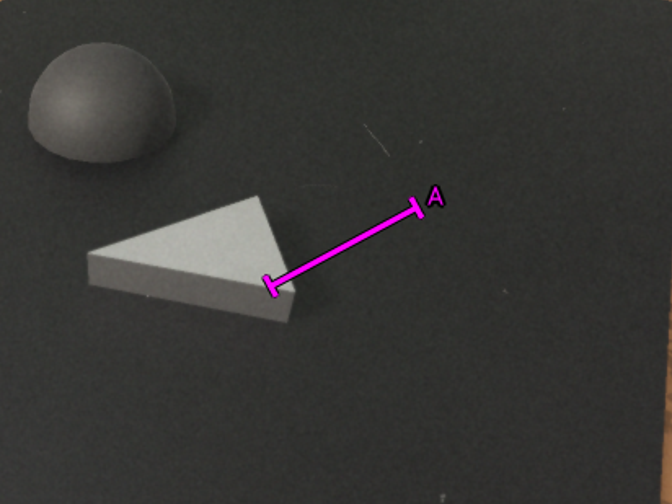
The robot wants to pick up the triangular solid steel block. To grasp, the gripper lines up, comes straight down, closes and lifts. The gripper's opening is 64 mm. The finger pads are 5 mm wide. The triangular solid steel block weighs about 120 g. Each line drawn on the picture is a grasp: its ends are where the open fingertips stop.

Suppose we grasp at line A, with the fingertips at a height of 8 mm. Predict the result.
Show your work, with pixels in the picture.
Open fingertips: (270, 286) and (416, 207)
Way in: a finger hits the triangular solid steel block at (265, 270).
Answer: A finger hits the triangular solid steel block on the way in.
